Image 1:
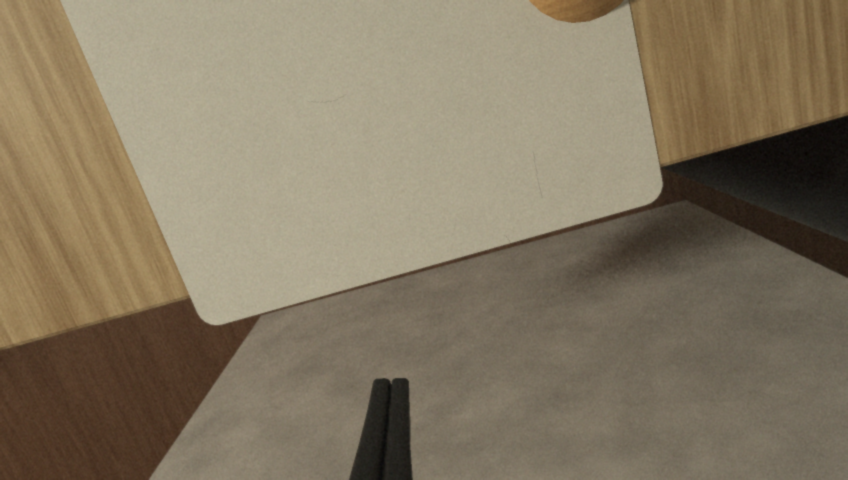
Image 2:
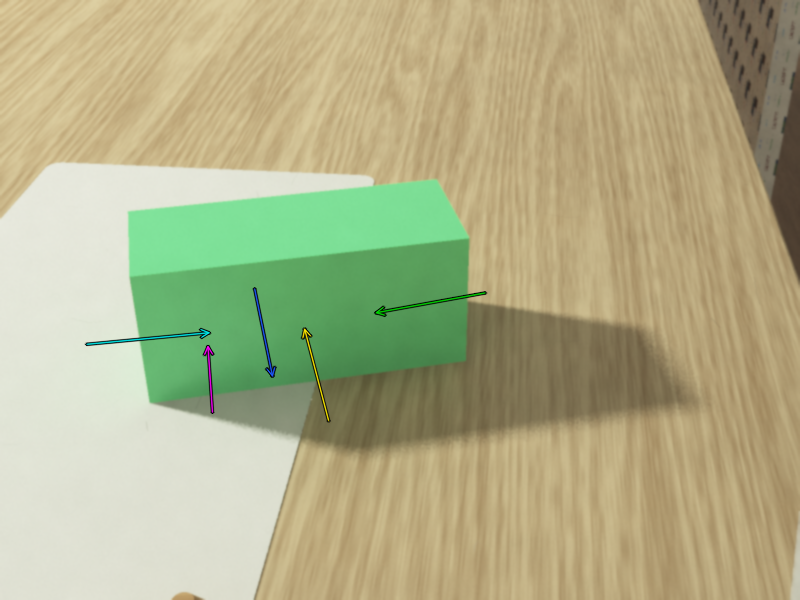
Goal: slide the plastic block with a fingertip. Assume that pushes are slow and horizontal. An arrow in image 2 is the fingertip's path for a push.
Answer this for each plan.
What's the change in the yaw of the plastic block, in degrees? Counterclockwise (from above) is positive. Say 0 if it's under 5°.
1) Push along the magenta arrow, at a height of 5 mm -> -23
